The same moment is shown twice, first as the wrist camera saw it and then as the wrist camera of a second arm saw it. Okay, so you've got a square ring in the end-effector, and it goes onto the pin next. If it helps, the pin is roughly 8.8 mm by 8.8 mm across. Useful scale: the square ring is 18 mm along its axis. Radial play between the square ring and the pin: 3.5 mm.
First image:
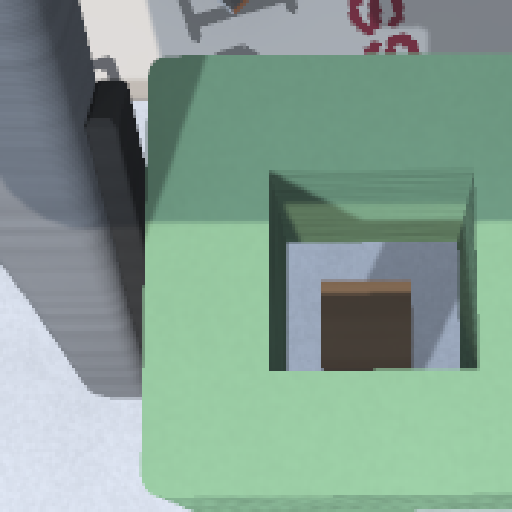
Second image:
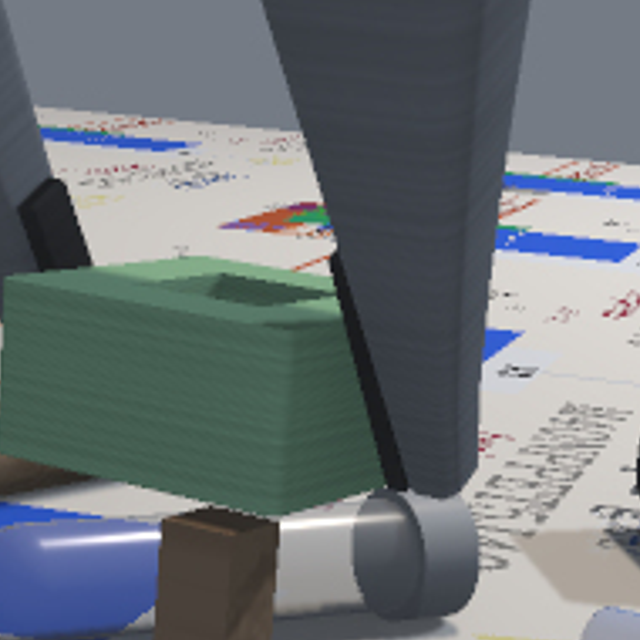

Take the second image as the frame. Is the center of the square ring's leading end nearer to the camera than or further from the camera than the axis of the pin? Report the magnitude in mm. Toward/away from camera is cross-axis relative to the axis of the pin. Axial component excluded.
2 mm further
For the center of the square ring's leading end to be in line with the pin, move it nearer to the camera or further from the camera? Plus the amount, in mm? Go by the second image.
2 mm nearer
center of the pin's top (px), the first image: (366,324)
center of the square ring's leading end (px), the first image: (373,324)
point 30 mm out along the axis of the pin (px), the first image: (364,220)
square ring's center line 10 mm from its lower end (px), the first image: (373,295)
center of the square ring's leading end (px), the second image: (228,460)
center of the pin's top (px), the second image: (221,520)
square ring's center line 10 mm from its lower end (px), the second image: (236,363)
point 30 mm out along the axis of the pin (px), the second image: (242,226)
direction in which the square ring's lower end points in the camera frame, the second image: [-0.08, 0.97, 0.23]
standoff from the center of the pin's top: 6 mm
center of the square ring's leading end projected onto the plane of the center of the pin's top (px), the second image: (224,516)
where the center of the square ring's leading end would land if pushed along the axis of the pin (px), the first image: (373,339)
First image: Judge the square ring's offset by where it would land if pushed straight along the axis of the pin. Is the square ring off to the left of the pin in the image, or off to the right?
It's off to the right.
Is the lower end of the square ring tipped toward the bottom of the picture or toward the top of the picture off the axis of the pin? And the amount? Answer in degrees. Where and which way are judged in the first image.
0°
